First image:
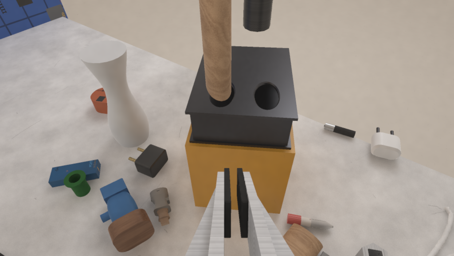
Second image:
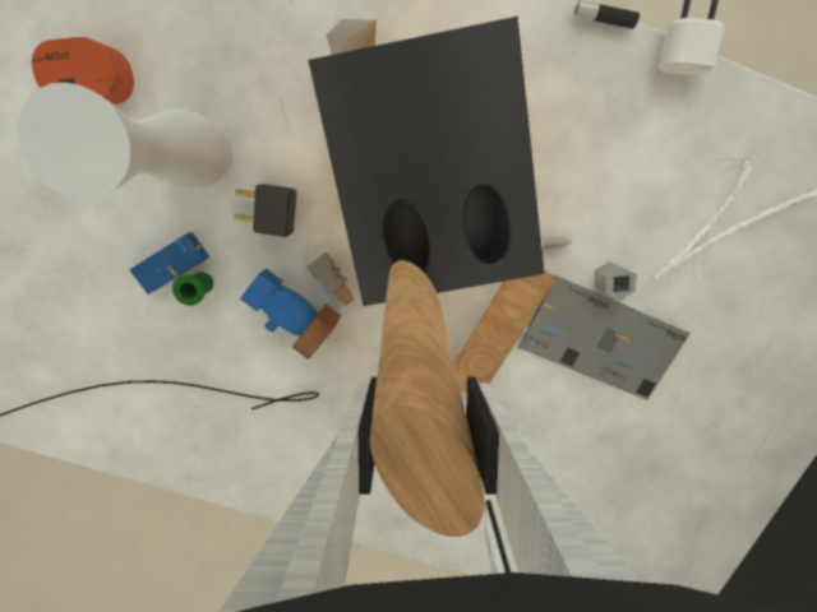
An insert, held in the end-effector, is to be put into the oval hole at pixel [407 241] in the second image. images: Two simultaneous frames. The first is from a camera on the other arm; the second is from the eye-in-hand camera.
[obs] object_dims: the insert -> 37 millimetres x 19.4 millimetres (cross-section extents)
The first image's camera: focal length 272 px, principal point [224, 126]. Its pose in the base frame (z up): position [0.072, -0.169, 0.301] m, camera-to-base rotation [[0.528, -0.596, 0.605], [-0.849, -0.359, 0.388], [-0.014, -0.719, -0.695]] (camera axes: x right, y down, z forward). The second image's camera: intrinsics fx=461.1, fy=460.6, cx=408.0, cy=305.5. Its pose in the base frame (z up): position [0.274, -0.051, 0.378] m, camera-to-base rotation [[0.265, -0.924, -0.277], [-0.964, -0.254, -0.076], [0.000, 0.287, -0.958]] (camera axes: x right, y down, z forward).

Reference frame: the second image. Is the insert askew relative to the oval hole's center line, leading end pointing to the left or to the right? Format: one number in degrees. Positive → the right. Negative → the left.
-0.5
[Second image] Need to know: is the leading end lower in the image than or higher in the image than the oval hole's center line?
lower
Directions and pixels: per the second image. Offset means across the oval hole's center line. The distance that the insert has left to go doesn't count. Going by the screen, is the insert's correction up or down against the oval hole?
The correction is up on the screen.
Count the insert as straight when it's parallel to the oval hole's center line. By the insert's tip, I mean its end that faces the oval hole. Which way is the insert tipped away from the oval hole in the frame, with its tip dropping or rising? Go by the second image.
rising
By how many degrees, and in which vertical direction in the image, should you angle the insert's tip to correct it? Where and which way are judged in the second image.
2.3° down
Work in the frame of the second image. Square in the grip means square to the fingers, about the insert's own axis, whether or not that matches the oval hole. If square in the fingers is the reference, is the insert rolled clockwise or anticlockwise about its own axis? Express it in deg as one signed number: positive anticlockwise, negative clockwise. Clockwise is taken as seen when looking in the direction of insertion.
28.0
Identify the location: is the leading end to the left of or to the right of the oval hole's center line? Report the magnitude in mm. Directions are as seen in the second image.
right, 3.9 mm
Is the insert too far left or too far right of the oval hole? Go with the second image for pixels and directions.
right
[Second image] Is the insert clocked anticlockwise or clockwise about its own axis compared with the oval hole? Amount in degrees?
anticlockwise, 17.4°
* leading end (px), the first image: [218, 85]
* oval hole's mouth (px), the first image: [222, 92]
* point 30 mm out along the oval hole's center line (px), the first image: [221, 63]
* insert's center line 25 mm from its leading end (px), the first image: [217, 58]
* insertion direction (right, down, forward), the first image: [0.01, 0.72, 0.70]
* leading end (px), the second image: [415, 296]
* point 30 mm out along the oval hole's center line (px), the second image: [406, 251]
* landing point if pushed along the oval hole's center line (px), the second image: [414, 284]
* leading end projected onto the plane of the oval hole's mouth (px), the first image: [219, 108]
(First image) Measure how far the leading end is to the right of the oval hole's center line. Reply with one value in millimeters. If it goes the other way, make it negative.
-3.2
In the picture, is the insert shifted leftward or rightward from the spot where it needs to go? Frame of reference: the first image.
It's shifted leftward.
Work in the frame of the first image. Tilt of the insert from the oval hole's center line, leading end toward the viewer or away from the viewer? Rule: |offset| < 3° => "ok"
ok
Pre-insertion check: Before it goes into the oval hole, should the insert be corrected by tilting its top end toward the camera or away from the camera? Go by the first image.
Its top end should be tilted 2.4° away from the camera.
